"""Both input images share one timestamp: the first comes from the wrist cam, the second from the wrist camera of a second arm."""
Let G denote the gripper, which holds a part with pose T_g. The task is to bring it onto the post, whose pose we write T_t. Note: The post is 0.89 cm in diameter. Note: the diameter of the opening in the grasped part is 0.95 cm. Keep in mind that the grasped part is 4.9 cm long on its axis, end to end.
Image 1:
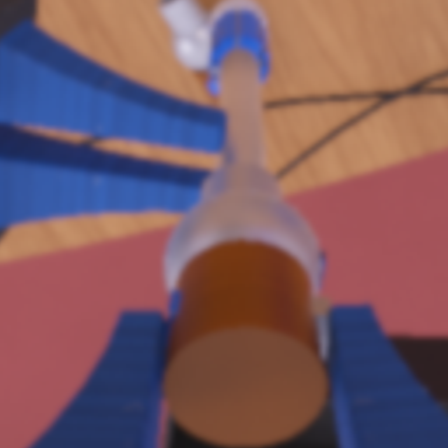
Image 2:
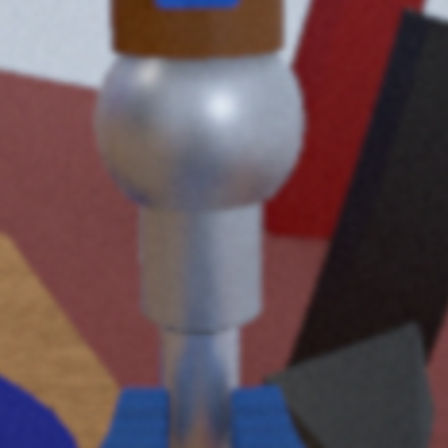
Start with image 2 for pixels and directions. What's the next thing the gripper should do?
It's lined up and straight, so push it straight on.
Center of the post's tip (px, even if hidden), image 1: (241, 192)
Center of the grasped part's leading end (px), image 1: (241, 197)
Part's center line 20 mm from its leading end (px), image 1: (242, 261)
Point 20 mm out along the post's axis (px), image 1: (242, 256)
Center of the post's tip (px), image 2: (199, 319)
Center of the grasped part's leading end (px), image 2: (201, 309)
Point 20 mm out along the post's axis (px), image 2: (197, 145)
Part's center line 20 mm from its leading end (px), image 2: (199, 134)
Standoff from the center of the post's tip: 1.2 mm
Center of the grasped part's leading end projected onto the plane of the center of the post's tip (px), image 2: (201, 319)
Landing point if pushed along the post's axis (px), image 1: (241, 193)
